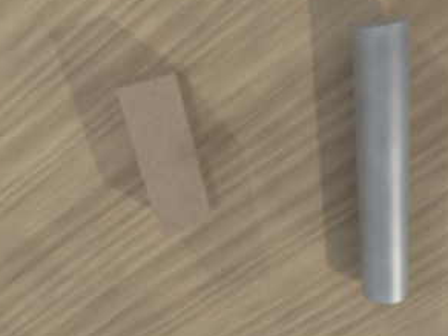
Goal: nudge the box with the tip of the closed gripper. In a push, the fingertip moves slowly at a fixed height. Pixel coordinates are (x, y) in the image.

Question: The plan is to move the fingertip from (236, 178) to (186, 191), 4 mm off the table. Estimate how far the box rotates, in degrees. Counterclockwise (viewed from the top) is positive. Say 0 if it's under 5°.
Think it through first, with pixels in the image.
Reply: In the image, it goes mostly left.
The center of mass is at (167, 151). Projected to the push's height, it's at (167, 146).
The push's line passes below the center of mass.
Pushing left, below the center of mass, turns it clockwise.
Answer: -26
